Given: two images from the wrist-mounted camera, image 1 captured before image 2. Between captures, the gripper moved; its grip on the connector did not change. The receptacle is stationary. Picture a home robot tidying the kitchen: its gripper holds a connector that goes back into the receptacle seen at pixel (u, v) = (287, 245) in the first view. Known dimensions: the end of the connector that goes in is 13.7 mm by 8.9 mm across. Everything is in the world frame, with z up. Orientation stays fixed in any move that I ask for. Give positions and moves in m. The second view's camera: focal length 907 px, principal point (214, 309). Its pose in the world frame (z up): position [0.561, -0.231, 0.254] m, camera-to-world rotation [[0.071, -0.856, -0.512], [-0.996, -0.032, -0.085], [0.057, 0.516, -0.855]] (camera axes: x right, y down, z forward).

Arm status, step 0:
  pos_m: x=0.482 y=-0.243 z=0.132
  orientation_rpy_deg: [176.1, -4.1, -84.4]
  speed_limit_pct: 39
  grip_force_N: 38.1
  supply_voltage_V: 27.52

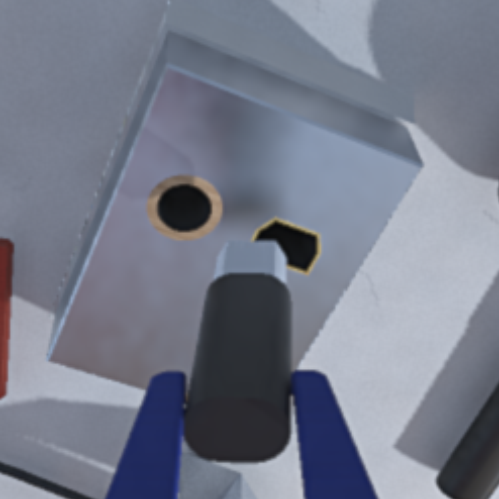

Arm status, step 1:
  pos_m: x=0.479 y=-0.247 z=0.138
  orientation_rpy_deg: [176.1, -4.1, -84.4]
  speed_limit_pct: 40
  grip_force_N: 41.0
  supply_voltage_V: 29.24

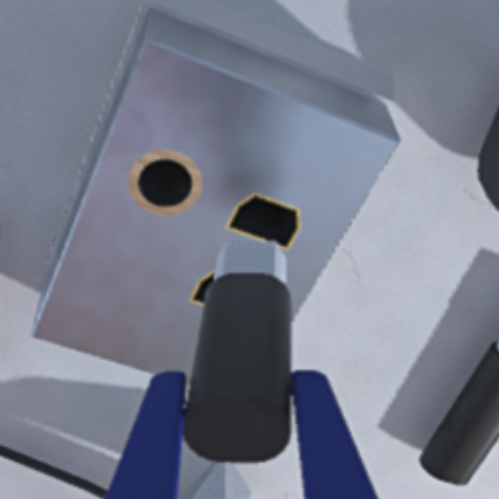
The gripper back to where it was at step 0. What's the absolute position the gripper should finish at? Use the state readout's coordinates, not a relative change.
x=0.482 y=-0.243 z=0.132
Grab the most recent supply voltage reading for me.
29.24 V
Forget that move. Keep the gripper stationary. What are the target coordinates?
x=0.479 y=-0.247 z=0.138
